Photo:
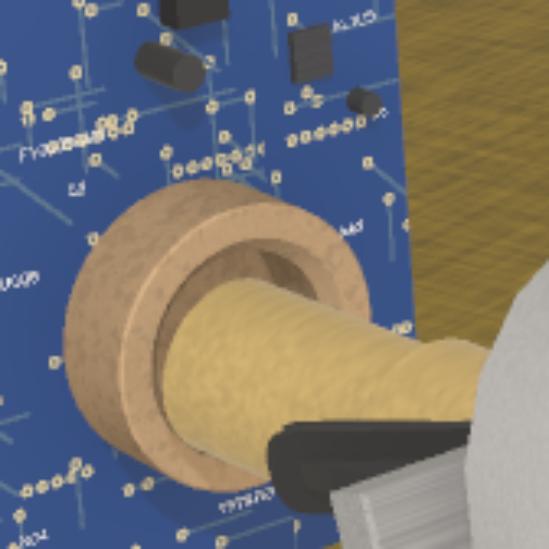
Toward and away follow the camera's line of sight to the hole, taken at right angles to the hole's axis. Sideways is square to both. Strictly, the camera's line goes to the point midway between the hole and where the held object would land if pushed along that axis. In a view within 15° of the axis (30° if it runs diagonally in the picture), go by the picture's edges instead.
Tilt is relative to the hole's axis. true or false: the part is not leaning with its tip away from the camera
true

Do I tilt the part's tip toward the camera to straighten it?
No.

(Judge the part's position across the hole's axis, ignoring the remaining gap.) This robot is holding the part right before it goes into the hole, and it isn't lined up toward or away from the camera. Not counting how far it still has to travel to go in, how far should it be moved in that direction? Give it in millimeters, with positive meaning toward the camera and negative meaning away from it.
-4.4 mm

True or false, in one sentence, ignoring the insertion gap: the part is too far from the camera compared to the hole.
False, it is not too far from the camera.

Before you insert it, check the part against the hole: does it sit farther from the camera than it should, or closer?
Closer

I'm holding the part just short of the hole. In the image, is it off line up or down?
down

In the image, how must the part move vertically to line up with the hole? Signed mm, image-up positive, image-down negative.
+2.7 mm
